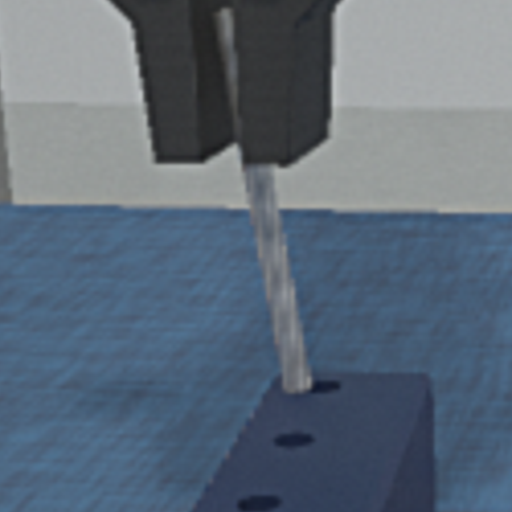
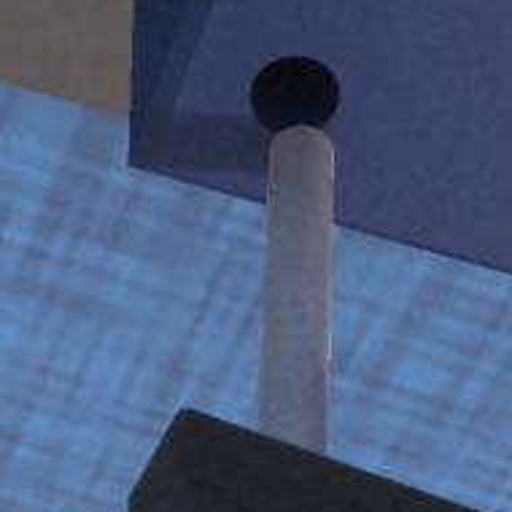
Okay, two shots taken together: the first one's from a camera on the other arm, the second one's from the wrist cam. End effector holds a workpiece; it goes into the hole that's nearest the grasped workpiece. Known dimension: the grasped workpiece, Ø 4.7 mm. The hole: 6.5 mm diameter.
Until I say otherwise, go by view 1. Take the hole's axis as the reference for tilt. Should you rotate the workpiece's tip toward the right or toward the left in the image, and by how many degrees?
Toward the left, 7°

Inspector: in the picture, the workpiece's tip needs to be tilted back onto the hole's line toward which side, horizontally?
Left

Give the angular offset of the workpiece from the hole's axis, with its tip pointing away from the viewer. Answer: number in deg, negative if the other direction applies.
-3

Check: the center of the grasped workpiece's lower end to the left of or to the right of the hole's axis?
left

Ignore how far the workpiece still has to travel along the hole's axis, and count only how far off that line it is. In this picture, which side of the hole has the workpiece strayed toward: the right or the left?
It has strayed toward the left.

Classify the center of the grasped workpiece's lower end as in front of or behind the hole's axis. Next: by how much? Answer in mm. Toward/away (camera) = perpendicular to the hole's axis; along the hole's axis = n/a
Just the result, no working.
in front, 1.1 mm

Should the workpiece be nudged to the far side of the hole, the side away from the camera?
Yes
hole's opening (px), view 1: (322, 386)
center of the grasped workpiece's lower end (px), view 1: (298, 387)
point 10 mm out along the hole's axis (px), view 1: (320, 331)
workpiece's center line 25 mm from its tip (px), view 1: (271, 247)
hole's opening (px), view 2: (294, 96)
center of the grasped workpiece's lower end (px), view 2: (301, 151)
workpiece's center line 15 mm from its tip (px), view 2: (296, 289)
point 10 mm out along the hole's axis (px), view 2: (299, 171)
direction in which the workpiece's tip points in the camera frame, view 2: [0.05, -0.76, 0.65]
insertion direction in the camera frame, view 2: [-0.01, -0.68, 0.73]
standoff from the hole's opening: 0.5 mm
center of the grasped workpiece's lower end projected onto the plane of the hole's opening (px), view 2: (301, 148)
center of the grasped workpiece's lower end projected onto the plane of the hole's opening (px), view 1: (298, 390)
